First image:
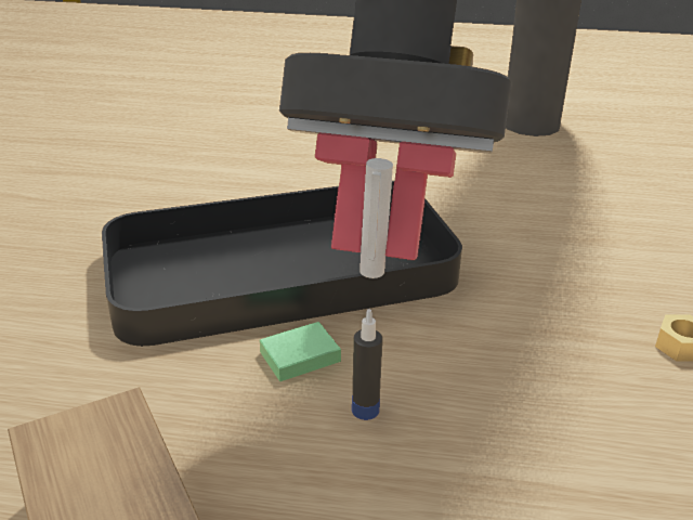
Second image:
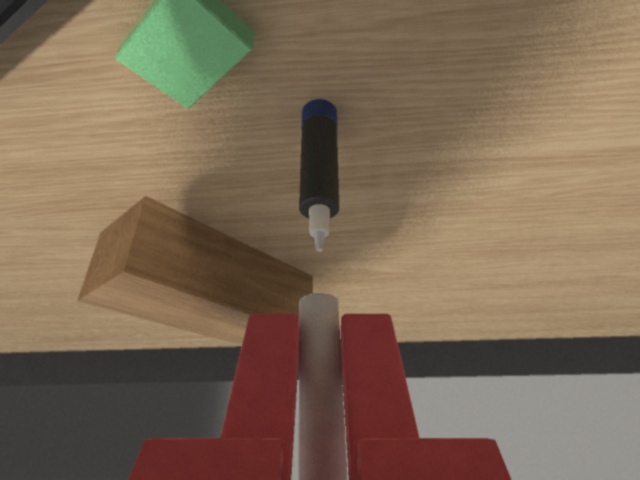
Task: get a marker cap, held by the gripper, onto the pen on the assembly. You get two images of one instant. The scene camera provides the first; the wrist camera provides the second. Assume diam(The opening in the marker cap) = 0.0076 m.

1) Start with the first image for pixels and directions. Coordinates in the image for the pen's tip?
(369, 310)
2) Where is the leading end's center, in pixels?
(372, 271)
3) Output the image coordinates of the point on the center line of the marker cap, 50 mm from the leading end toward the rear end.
(379, 173)
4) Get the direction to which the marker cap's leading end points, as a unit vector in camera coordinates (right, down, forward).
[-0.04, 0.85, 0.53]
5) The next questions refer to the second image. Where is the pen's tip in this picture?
(319, 249)
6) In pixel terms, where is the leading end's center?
(318, 300)
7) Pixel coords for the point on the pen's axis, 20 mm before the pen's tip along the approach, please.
(319, 308)
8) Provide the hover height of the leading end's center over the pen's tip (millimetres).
19.2 mm
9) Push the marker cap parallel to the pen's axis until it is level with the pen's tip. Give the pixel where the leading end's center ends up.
(318, 243)
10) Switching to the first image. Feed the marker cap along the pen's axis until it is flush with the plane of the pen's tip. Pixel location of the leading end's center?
(370, 305)
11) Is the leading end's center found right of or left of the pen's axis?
right
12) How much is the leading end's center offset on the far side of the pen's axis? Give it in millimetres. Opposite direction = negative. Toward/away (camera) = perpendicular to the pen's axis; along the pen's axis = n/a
4.2
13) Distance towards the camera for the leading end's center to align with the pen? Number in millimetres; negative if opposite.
4.2
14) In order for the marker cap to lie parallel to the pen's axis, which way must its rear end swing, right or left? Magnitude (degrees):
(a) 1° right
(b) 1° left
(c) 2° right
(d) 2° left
d
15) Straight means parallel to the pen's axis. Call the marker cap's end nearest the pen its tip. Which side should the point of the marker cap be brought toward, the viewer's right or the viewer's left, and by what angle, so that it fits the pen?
The viewer's right, 2°
